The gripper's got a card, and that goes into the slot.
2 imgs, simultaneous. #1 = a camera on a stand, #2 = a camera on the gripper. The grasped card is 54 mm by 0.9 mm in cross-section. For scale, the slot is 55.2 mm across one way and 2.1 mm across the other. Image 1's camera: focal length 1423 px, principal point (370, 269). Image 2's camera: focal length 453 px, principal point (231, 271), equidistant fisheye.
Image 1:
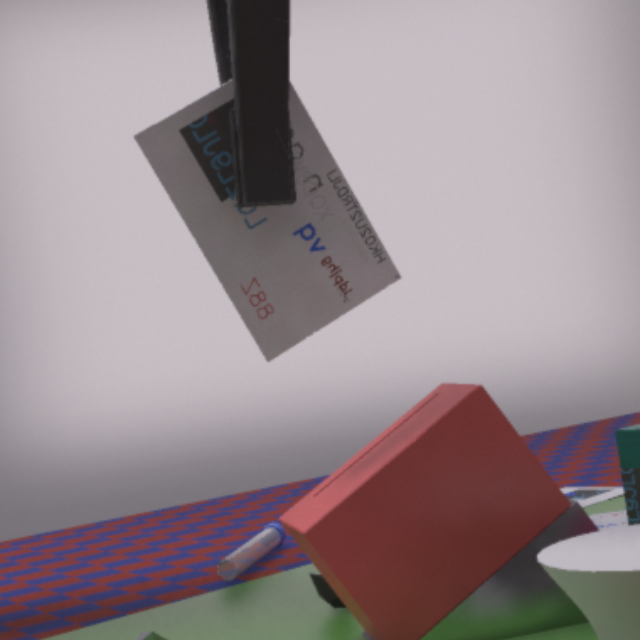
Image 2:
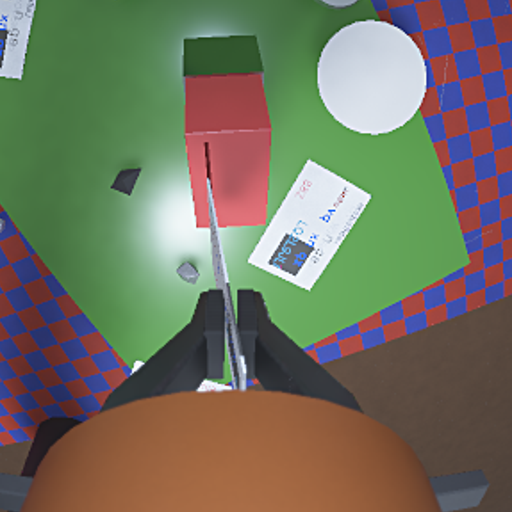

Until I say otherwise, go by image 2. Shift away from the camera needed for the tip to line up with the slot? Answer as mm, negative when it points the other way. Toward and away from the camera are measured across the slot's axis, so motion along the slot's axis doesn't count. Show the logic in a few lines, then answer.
Image 2: tip at (210, 225), slot at (209, 181)
Image 1: tip at (335, 319), slot at (376, 444)
Let g be the gap along the axis, d the offset away from image 2's camera, and s the offset to the right in image 2
s ≈ -0.3 mm
In image 2 it looks 19.7 mm out along the axis: 0.72 g + 0.7 d = 19.7
In image 1 it looks 14.3 mm across the axis (right is positive): -0.99 d + 0.13 s = 14.3
Solving: g = 41.4 mm, d = -14.5 mm
=> 14.5
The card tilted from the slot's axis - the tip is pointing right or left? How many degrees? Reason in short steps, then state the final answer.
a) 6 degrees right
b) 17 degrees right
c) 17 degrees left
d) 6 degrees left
Tip at (210, 225)
50 mm back along its center line: (227, 319)
If it were straight, that would be at (215, 327)
The difference has a component of 12.6 px right
At about 2.64 px/mm, that's 12.6 / 2.64 = 4.8 mm
Its tail end leans asin(4.8 / 50) = 6° that way, so its tip points left
=> d
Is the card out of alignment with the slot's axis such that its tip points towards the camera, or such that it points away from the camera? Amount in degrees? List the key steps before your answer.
If it were straight, the card would be seen about 51° from end-on
It's seen about 45° from end-on
Its tail end leans 51 - 45 = 6° towards the camera, so its tip points away from the camera
=> 6 degrees away
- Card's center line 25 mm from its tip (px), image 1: (298, 255)
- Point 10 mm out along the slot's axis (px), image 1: (359, 420)
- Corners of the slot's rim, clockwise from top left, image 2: (204, 142), (208, 142), (214, 214), (210, 214)
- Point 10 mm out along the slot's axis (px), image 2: (210, 195)
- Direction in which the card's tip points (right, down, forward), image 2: [-0.15, -0.77, 0.62]
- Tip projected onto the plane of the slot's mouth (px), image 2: (208, 161)
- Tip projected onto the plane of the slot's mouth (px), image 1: (409, 417)
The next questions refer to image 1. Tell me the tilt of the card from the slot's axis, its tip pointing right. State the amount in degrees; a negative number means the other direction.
-7
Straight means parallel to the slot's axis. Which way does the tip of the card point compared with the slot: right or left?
Left
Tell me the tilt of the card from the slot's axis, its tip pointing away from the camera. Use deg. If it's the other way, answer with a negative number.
5
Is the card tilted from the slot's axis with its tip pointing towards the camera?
No
